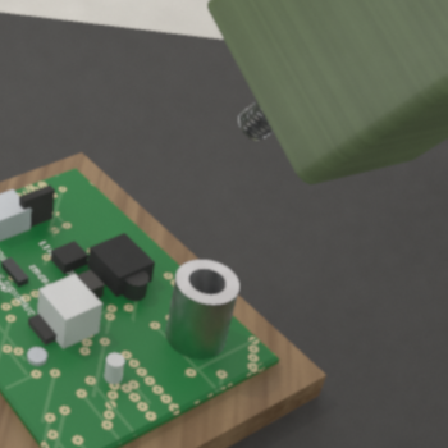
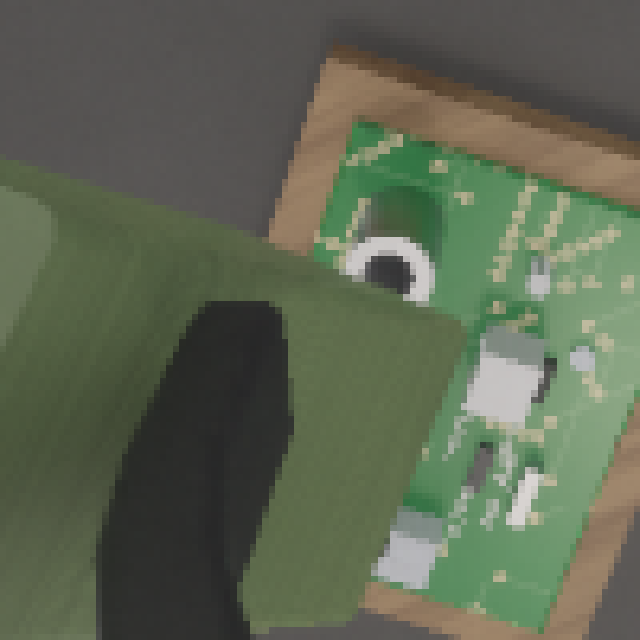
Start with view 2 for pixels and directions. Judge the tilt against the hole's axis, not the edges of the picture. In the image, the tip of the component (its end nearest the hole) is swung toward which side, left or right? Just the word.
right
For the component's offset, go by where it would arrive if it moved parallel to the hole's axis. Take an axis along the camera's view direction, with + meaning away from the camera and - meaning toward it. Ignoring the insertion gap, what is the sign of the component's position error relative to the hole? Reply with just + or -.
+
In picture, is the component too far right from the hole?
No
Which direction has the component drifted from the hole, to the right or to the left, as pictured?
It has drifted to the left.
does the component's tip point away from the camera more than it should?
yes
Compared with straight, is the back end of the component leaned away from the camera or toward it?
Toward the camera
